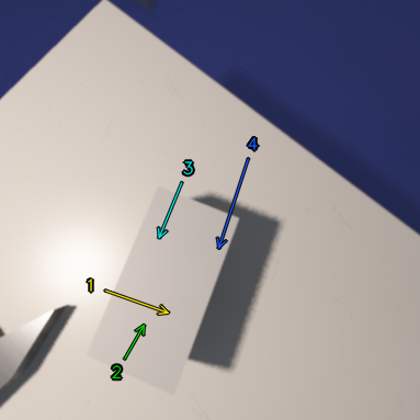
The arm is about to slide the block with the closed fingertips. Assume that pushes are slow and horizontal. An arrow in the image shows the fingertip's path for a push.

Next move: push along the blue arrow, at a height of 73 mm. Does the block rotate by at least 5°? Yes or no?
Yes
